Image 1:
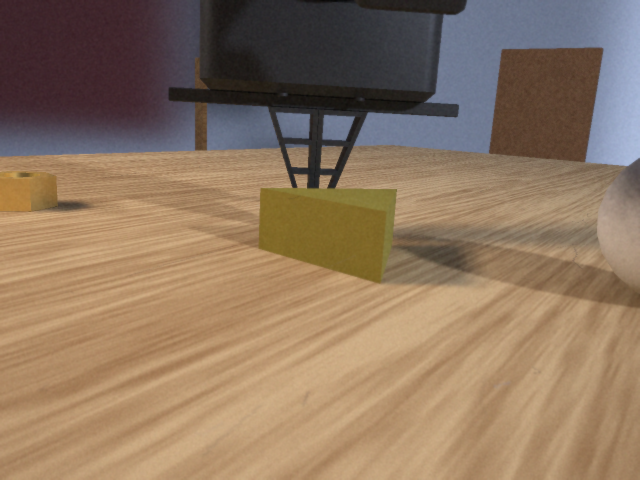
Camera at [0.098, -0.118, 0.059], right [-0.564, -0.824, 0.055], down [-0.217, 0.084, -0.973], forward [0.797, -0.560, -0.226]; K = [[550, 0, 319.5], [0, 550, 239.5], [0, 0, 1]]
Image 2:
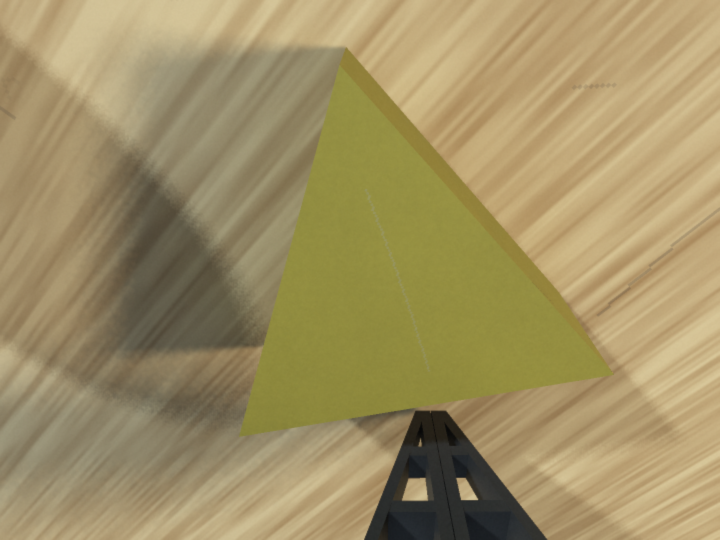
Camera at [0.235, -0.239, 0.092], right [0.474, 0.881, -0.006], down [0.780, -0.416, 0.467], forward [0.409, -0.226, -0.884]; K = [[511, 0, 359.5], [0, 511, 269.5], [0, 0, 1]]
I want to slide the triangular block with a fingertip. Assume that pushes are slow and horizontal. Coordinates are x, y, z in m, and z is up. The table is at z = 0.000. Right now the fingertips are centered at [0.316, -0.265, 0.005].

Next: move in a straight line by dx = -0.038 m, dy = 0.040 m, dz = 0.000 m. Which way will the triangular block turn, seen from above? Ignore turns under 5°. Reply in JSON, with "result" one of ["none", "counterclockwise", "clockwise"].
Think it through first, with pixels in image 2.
The push goes from [430, 417] to [547, 199].
In image 2, it goes mostly up.
The center of mass is at [393, 276]. Projected to the push's height, it's at [391, 254].
The push's line passes right of the center of mass.
Pushing up, right of the center of mass, turns it counterclockwise.
Answer: {"result": "counterclockwise"}

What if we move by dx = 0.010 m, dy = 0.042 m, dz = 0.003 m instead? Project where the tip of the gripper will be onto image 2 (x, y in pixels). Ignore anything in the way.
[632, 391]
